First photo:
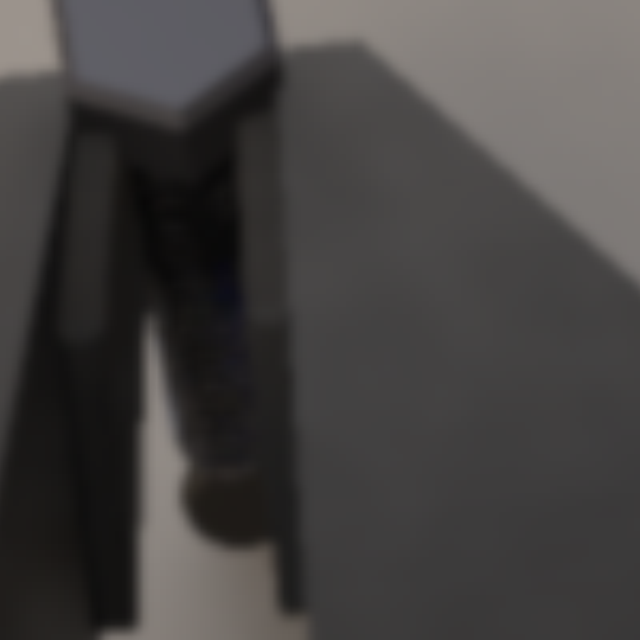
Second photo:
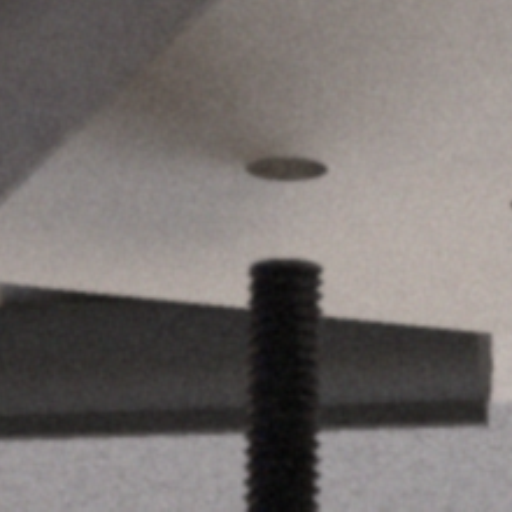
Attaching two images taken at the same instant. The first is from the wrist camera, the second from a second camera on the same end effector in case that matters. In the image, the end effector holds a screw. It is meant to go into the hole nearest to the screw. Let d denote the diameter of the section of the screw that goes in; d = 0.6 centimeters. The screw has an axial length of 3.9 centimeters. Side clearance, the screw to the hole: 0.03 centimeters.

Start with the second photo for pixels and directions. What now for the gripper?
It's lined up and straight, so push it straight in.
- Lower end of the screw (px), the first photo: [229, 428]
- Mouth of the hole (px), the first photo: [241, 492]
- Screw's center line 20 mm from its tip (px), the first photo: [197, 233]
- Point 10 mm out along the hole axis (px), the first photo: [227, 405]
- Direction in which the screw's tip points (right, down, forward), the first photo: [0.08, 0.60, 0.79]
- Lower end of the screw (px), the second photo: [285, 266]
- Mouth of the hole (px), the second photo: [286, 169]
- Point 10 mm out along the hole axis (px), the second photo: [284, 294]
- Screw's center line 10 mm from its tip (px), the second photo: [283, 396]
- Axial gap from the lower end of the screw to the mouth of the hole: 0.0079 m
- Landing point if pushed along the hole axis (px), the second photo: [287, 168]
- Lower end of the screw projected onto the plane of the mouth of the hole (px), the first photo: [240, 495]

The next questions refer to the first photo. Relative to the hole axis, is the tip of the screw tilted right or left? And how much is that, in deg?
0.0°
